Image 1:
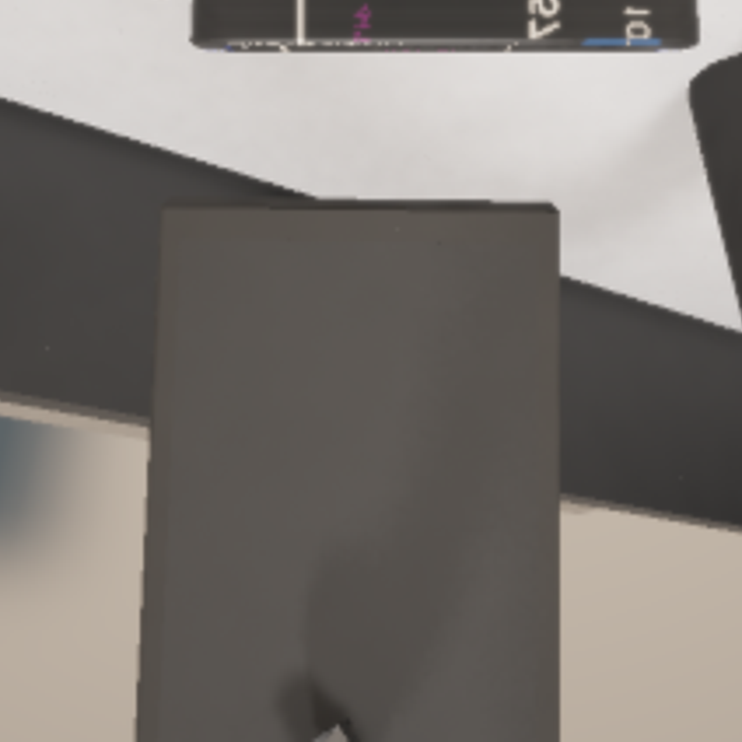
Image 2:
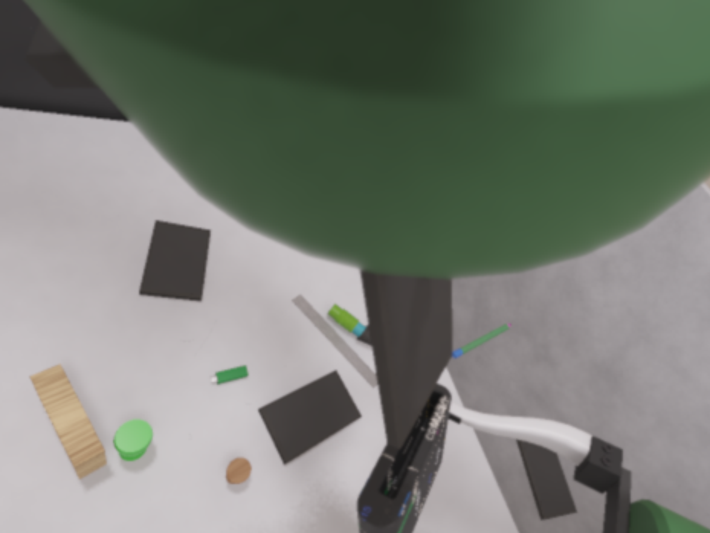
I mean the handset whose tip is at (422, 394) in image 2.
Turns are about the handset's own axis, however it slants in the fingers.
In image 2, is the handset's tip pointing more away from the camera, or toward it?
away

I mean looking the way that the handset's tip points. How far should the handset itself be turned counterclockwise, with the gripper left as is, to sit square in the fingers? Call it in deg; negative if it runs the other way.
28.8
